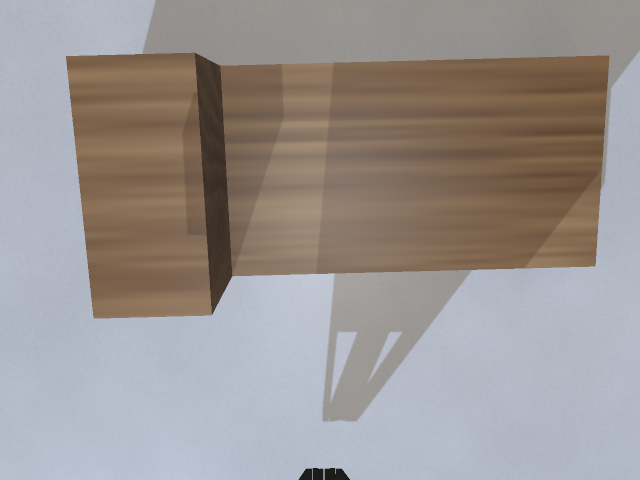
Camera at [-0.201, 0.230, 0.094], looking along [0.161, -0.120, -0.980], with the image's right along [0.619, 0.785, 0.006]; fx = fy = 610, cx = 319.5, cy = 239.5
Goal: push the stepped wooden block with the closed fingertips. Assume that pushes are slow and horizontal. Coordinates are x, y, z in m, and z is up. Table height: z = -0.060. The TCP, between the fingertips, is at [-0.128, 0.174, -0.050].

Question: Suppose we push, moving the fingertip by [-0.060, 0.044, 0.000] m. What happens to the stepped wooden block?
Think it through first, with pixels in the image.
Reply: The push goes from [323, 475] to [312, 190].
In the image, it goes mostly up.
The center of mass is at [310, 171].
The push's line passes through the center of mass.
Pushing up, through the center of mass, slides it with almost no turn.
Answer: It slides along with almost no turn.

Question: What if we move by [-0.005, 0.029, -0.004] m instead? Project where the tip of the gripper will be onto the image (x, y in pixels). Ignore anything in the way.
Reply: [400, 390]
